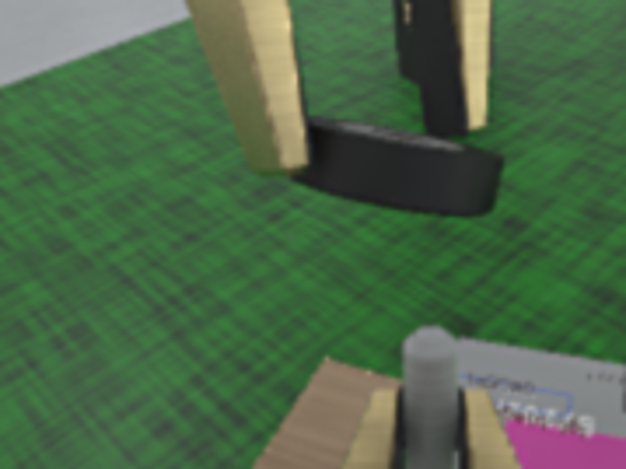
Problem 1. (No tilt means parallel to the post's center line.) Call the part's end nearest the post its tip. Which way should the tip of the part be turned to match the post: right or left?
Right
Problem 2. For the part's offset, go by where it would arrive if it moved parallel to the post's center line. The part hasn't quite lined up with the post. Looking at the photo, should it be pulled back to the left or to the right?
It should be pulled back to the right.
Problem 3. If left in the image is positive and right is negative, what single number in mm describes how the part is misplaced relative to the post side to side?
+6.6 mm
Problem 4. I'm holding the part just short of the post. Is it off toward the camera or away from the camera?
It's off away from the camera.
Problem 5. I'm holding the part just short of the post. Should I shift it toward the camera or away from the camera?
I should shift it toward the camera.
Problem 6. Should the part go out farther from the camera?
No
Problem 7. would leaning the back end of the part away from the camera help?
no
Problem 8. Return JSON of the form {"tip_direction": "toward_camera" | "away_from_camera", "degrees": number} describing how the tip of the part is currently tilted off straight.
{"tip_direction": "toward_camera", "degrees": 9}
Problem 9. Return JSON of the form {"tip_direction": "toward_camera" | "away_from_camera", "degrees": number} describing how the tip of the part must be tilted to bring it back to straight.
{"tip_direction": "away_from_camera", "degrees": 9}
